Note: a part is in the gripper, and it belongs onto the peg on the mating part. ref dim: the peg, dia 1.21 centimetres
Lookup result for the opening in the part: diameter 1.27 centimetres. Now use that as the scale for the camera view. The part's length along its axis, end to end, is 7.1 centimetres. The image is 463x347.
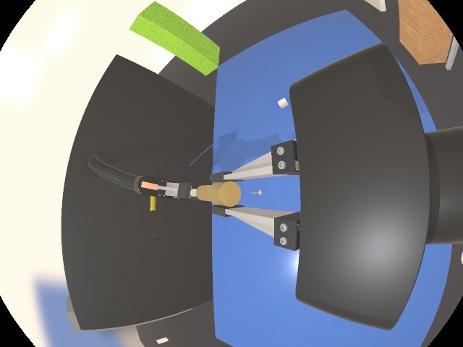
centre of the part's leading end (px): [202, 192]
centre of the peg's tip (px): [194, 192]
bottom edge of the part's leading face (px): [202, 200]
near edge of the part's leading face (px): [196, 192]
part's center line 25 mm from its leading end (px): [210, 193]
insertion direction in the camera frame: [-0.53, 0.09, 0.85]
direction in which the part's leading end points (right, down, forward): [-0.53, 0.09, 0.85]
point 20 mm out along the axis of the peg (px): [199, 192]
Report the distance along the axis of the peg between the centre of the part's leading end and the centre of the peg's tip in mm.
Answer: Unclear at this size: roughly 3 to 29 mm. A closer look would help.
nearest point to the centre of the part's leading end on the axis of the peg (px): [200, 192]
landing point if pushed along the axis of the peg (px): [196, 192]
